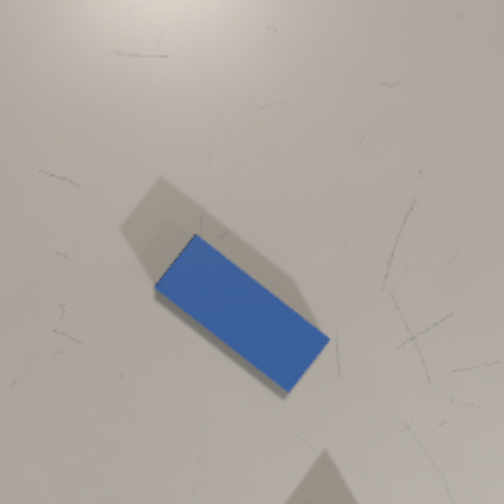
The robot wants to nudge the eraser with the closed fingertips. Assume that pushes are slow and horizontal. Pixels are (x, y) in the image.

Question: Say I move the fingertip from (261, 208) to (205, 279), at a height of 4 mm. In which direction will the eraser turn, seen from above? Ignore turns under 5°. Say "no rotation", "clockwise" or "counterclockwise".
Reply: counterclockwise
